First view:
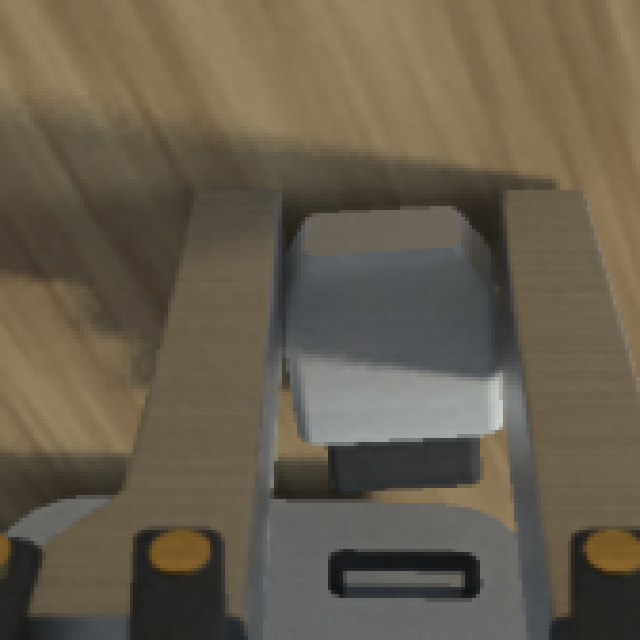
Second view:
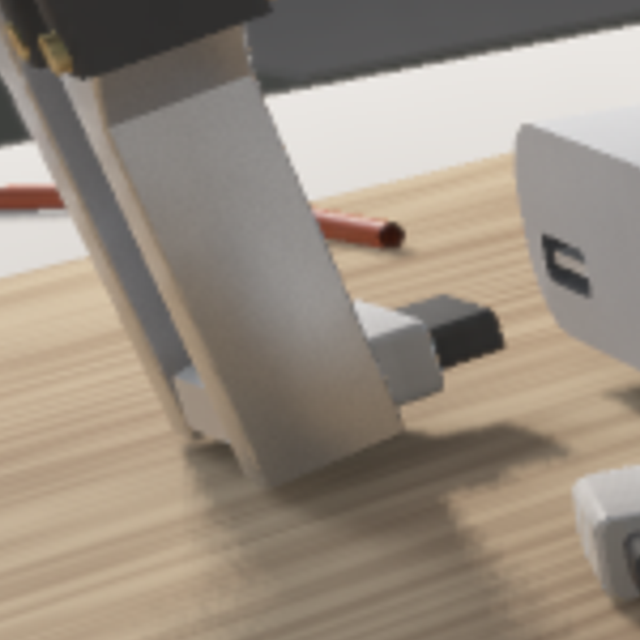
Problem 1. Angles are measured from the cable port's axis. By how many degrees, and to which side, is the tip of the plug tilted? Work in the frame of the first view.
7° to the right

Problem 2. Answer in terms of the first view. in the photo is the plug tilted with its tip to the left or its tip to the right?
right

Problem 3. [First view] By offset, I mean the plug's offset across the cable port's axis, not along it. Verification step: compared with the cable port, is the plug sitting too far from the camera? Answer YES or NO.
YES

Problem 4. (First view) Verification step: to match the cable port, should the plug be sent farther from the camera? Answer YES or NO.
NO

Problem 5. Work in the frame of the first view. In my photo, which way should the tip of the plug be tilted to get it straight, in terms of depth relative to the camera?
Away from the camera

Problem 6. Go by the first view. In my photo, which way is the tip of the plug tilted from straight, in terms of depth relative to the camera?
Toward the camera

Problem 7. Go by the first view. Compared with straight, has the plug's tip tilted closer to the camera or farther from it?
Closer to the camera.
